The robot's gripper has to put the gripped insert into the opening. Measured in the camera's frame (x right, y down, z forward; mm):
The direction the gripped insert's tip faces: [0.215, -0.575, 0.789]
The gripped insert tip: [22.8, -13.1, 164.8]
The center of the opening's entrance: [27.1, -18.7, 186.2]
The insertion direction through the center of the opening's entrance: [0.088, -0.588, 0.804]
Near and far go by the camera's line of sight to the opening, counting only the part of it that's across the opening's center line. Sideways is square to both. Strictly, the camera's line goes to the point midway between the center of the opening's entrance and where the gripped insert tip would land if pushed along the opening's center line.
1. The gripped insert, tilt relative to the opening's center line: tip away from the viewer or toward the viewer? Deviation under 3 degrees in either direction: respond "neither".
neither
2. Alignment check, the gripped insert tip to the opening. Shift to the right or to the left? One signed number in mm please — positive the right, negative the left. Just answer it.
1
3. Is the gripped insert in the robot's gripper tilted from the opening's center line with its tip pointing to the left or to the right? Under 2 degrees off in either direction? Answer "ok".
right
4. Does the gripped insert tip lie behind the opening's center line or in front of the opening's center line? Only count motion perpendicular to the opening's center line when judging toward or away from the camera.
in front
